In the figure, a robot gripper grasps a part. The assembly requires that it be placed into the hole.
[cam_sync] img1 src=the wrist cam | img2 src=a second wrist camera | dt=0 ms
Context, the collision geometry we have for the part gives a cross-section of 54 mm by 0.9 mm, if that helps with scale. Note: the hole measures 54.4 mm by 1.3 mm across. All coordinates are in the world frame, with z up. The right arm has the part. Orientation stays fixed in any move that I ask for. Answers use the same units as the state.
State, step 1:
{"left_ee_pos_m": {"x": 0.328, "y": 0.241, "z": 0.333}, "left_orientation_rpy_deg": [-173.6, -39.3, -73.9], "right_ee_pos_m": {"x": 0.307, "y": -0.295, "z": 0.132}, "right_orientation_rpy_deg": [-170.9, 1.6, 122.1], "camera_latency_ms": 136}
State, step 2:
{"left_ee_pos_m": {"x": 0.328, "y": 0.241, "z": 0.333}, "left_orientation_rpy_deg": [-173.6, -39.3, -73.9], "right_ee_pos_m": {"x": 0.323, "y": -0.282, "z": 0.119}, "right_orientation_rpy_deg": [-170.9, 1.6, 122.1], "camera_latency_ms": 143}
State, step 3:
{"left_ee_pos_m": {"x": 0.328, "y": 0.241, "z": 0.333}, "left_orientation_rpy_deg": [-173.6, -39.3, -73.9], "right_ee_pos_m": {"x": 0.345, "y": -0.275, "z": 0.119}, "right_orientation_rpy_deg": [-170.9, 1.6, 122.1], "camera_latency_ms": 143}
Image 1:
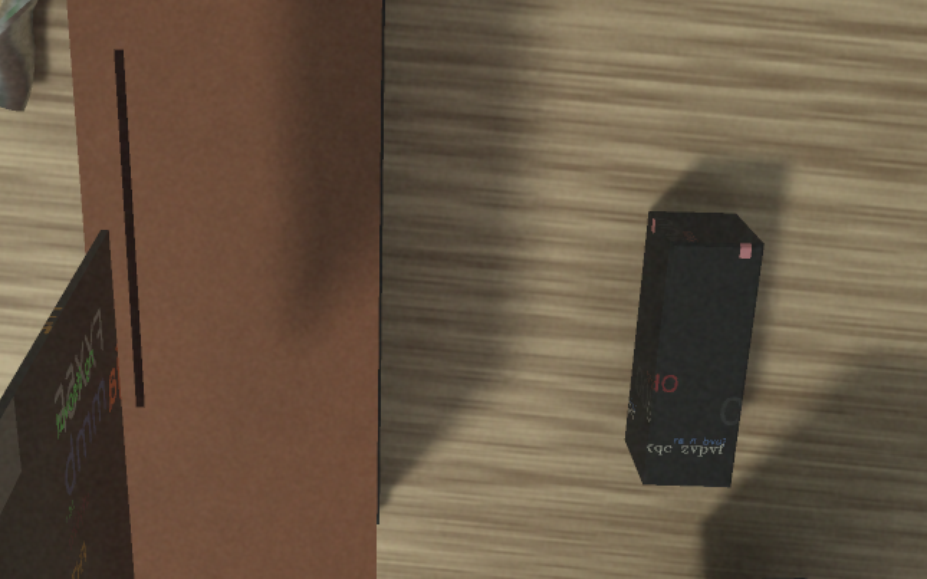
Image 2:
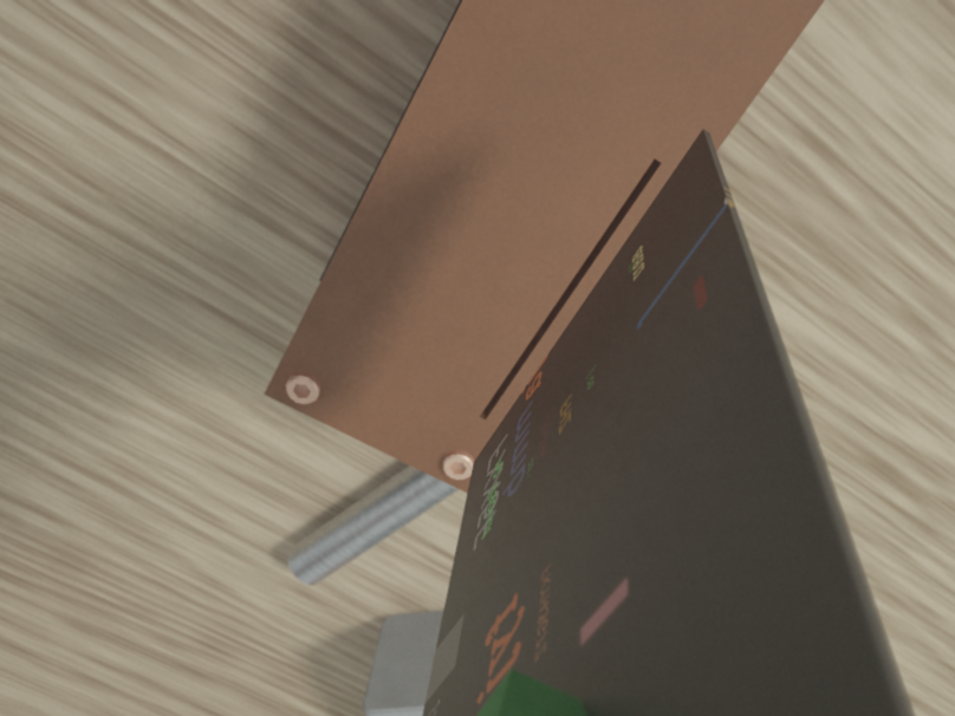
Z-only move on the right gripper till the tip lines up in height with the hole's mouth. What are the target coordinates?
{"x": 0.345, "y": -0.275, "z": 0.086}
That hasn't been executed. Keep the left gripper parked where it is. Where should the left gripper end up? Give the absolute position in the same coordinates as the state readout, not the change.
{"x": 0.328, "y": 0.241, "z": 0.333}
